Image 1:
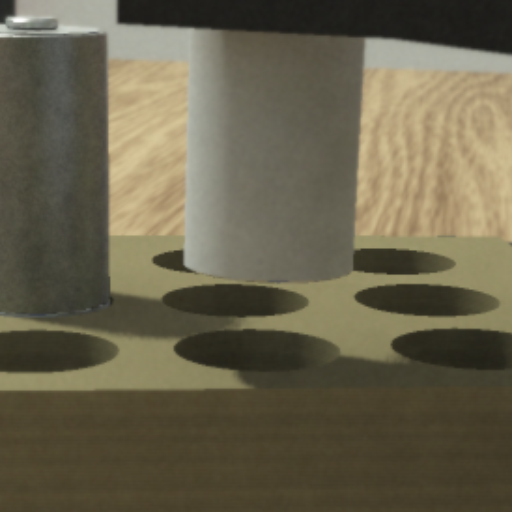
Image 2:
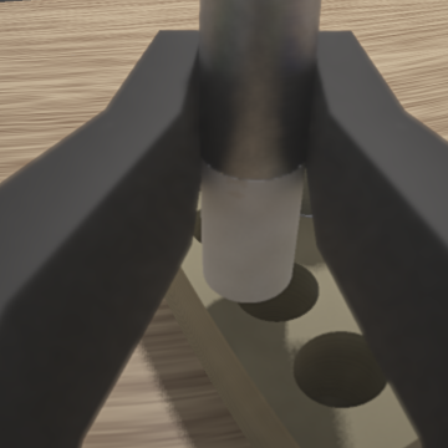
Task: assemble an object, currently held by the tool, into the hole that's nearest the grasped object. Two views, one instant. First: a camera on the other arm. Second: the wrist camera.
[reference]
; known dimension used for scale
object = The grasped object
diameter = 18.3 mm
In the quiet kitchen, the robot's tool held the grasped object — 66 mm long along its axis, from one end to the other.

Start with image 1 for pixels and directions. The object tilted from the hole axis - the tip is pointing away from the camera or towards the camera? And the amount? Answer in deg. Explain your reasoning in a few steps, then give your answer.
Tip at (268, 269)
20 mm back along its center line: (275, 79)
If it were straight, that would be at (273, 80)
The difference has a component of 0.6 px away from the camera
At about 0.87 px/mm, that's 0.6 / 0.87 = 0.7 mm
Its top leans asin(0.7 / 20) = 2° that way, so its tip points towards the camera
Answer: Towards, 2 deg

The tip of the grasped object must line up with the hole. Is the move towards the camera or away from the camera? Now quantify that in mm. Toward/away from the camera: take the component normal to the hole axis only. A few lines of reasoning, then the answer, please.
Image 1: tip at (268, 269), hole at (257, 349)
Image 2: tip at (247, 270), hole at (276, 289)
Let g be the gap along the axis, d the offset away from image 1's camera, and s the offset to the right in image 1
s ≈ 1.0 mm
In image 1 it looks 8.6 mm out along the axis: 0.97 g + 0.25 d = 8.6
In image 2 it looks -6.2 mm across the axis (right is positive): 0.9 d + 0.43 s = -6.2
Solving: g = 10.8 mm, d = -7.4 mm
Answer: Away, 7.4 mm
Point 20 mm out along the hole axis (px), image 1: (261, 174)
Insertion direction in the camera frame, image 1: [-0.02, 0.94, 0.33]
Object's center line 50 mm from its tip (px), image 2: (258, 51)
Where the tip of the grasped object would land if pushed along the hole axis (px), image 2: (247, 301)
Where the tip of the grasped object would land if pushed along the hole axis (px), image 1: (265, 366)
